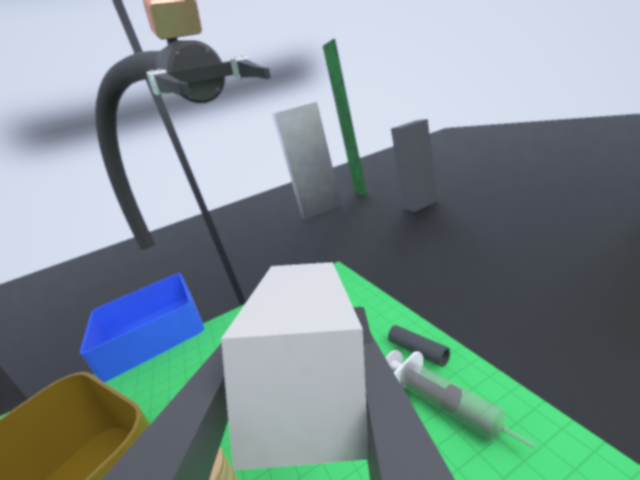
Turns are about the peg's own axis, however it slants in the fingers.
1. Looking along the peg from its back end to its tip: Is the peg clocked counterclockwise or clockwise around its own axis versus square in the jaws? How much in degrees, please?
counterclockwise, 2°
